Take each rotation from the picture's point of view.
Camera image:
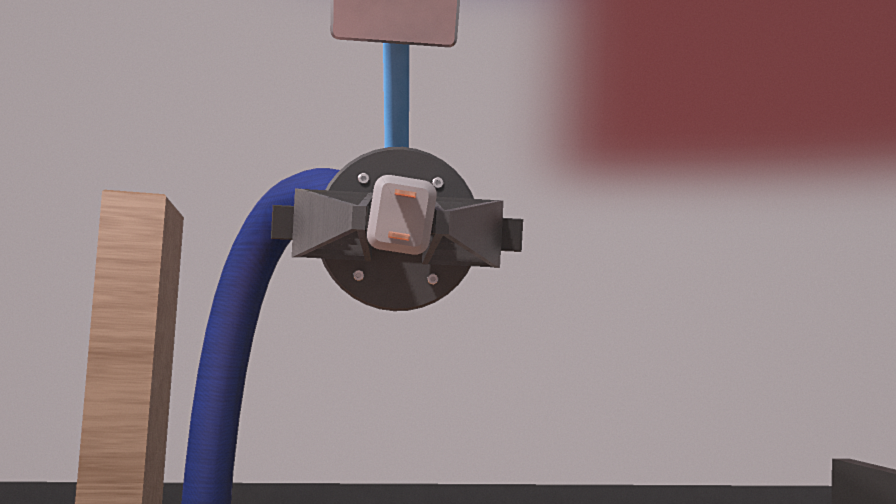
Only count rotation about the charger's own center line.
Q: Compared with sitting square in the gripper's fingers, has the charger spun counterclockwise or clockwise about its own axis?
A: clockwise

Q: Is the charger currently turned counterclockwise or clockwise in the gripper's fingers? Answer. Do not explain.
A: clockwise

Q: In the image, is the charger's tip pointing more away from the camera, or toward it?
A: toward
